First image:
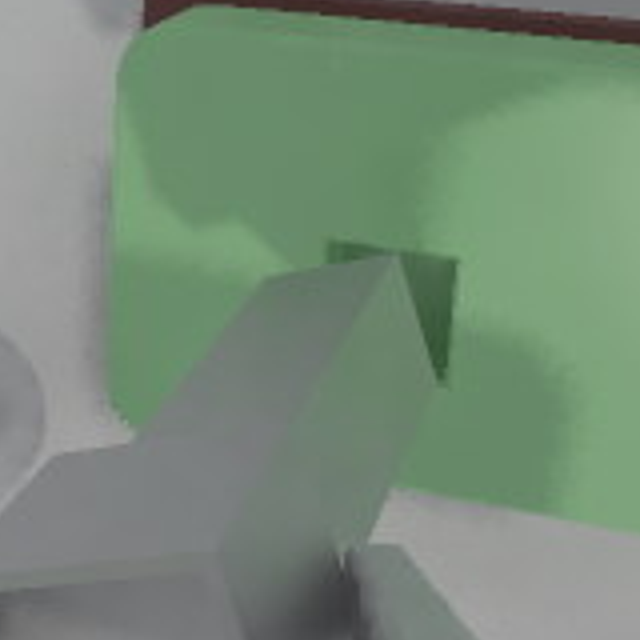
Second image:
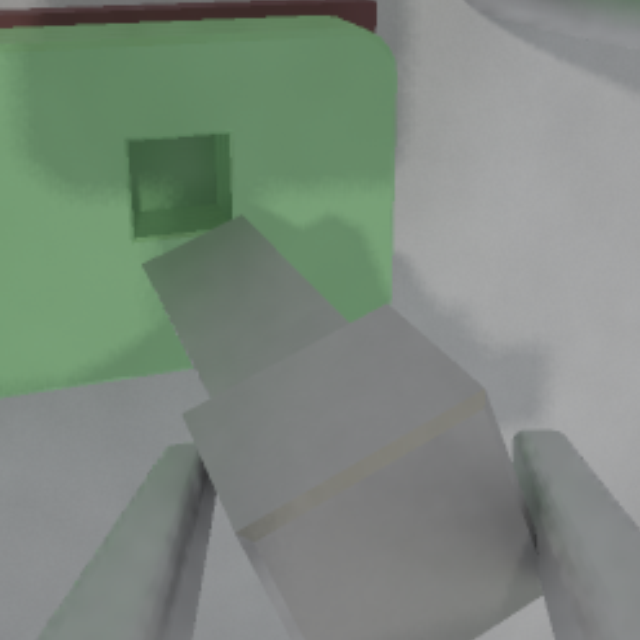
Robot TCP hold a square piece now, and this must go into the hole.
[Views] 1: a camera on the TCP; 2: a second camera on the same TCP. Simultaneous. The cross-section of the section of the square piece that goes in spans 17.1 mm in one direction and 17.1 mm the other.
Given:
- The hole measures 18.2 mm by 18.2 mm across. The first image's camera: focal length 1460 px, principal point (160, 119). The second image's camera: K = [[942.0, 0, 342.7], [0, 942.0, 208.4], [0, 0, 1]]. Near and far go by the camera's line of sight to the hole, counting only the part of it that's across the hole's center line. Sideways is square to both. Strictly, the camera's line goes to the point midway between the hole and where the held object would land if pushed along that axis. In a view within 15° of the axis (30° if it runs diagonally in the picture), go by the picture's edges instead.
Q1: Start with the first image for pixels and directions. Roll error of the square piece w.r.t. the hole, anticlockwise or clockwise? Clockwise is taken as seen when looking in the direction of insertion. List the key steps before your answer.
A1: Across its tip, its midline runs from (330, 264) to (370, 393)
Matched to the hole, that would run from (354, 264) to (346, 393)
So it's rolled about 21° anticlockwise
Answer: Anticlockwise
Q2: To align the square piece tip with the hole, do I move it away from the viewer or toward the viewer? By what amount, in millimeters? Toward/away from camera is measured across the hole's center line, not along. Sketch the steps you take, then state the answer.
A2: The first image: tip at (350, 329), hole at (385, 312)
The second image: tip at (214, 285), hole at (182, 187)
Let g be the gap along the axis, d the offset away from the first image's camera, and s the offset to the right in the first image
s ≈ -2.9 mm
In the first image it looks 3.8 mm out along the axis: 0.38 g + 0.92 d + 0.02 s = 3.8
In the second image it looks 15.8 mm out along the axis: 0.34 g - 0.65 d - 0.68 s = 15.8
Solving: g = 27.2 mm, d = -7.0 mm
Answer: Away, 7.0 mm
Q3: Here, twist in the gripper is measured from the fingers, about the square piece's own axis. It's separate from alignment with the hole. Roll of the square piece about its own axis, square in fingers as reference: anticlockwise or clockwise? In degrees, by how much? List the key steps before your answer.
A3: Across its tip, its midline runs from (330, 264) to (370, 393)
Square in the fingers, that would run from (352, 264) to (348, 393)
So it's rolled about 19° anticlockwise
Answer: Anticlockwise, 19°
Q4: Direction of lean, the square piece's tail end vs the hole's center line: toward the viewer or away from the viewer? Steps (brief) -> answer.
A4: Tip at (350, 329)
50 mm back along its center line: (217, 546)
If it were straight, that would be at (240, 525)
The difference has a component of 30.8 px away from the viewer
At about 9.57 px/mm, that's 30.8 / 9.57 = 3.2 mm
Its tail end leans asin(3.2 / 50) = 4° that way, so its tip points toward the viewer
Answer: Away
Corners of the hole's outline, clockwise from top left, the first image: (326, 242), (456, 260), (445, 383), (317, 362)
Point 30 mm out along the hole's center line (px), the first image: (341, 397)
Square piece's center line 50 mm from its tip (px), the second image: (321, 436)
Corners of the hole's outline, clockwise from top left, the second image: (127, 142), (230, 134), (233, 228), (134, 239)
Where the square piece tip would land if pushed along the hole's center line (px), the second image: (184, 227)
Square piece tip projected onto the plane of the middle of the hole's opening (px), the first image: (389, 260)
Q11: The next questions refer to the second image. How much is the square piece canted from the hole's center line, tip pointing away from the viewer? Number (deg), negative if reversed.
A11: 2
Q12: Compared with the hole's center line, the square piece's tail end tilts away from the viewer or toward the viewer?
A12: Toward
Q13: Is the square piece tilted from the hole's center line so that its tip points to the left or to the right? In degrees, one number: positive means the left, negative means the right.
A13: 3
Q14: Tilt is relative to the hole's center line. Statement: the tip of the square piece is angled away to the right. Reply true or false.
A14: false
